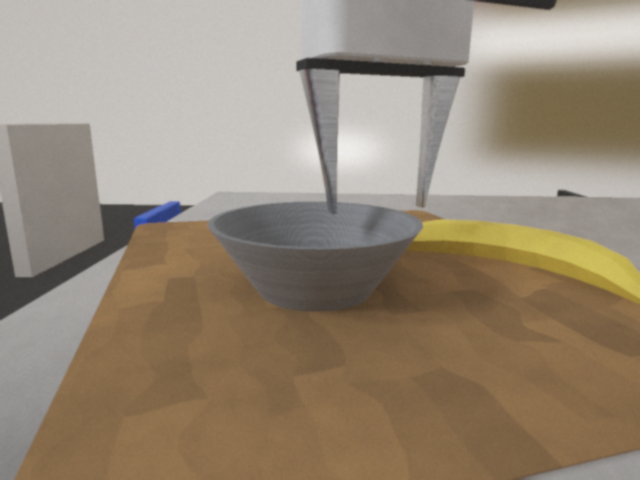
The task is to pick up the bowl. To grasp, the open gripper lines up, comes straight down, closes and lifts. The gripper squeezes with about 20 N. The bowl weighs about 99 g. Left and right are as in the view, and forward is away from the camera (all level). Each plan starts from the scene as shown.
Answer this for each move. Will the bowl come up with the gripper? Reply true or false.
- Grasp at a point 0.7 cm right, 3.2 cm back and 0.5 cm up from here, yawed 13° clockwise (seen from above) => false
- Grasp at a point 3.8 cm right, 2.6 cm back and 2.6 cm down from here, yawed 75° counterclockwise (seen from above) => false
